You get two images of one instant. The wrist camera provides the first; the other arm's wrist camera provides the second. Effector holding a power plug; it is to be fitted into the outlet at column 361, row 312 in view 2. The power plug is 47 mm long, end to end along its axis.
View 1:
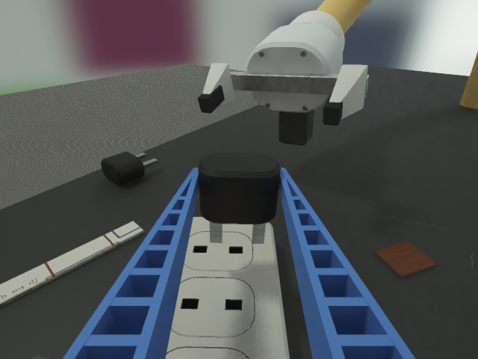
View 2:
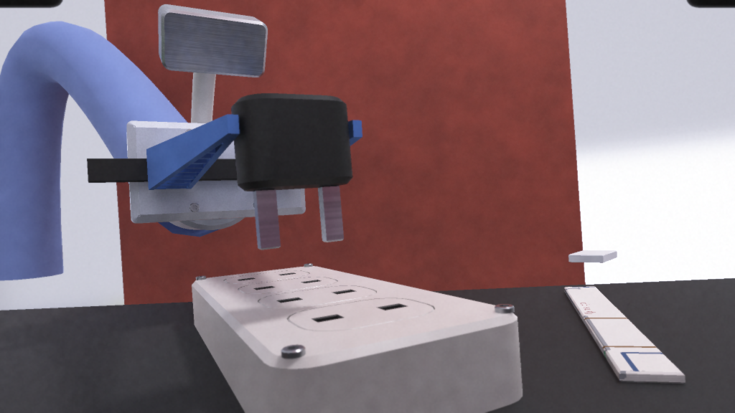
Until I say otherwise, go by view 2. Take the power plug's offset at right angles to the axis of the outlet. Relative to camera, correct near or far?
Near
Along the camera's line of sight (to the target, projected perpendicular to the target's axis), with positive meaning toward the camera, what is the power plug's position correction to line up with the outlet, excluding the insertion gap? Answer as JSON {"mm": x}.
{"mm": 11}
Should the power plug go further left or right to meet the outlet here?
right
